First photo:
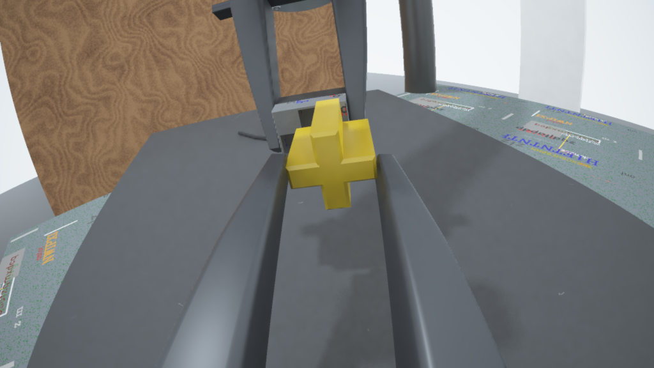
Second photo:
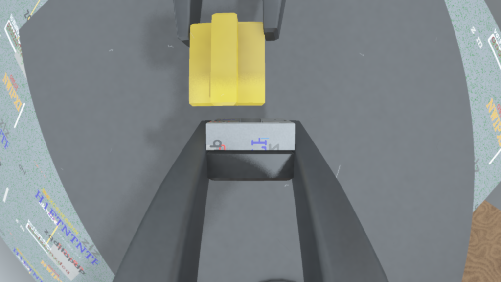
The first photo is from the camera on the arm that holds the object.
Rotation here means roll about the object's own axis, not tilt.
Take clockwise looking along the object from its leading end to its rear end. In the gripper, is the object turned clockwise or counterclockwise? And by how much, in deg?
9° clockwise
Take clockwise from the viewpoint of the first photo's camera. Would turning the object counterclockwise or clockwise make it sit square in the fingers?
Clockwise
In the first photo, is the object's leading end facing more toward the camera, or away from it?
Away
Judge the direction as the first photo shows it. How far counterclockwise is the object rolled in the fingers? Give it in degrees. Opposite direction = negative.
9
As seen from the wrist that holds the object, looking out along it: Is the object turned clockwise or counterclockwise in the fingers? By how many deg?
9° counterclockwise
